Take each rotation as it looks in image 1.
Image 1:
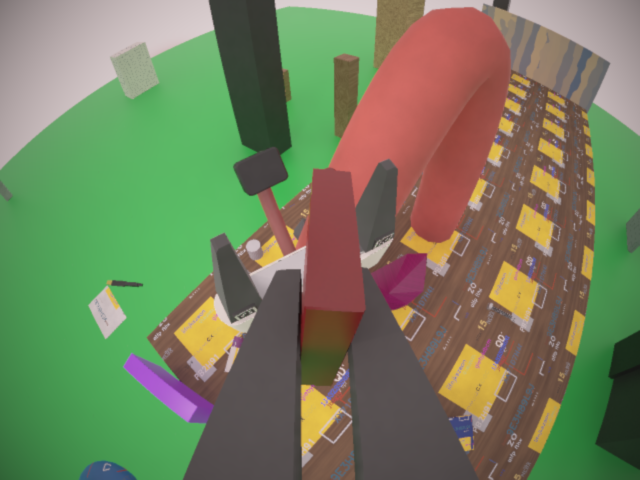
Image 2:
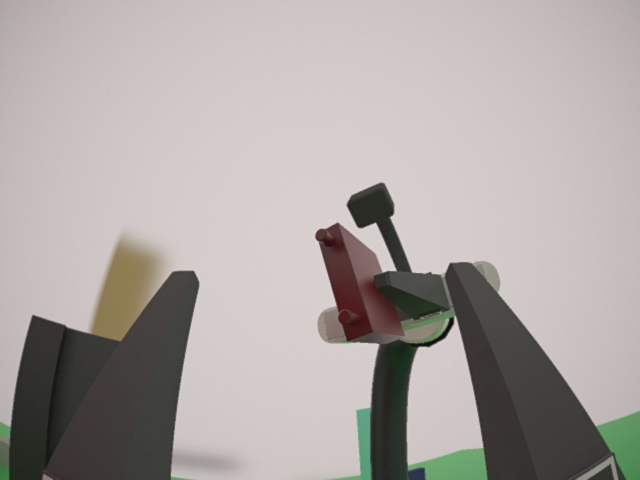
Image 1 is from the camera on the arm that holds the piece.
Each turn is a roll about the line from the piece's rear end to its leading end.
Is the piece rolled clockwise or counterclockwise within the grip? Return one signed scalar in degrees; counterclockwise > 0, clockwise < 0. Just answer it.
-6.8
